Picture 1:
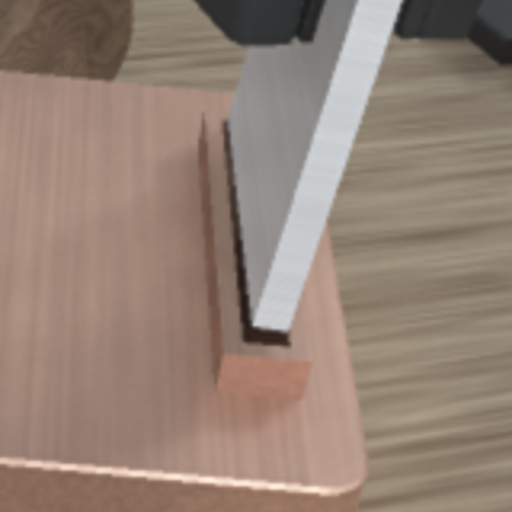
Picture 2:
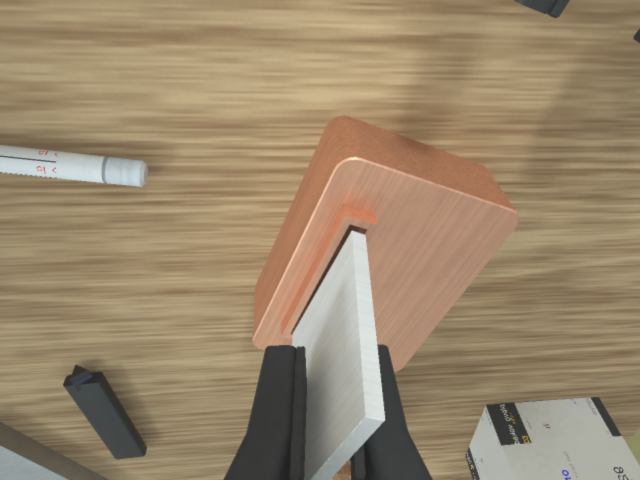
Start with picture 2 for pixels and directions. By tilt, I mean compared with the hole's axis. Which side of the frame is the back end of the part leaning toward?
Left

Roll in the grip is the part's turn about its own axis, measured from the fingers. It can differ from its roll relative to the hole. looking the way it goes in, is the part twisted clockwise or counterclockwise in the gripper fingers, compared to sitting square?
clockwise
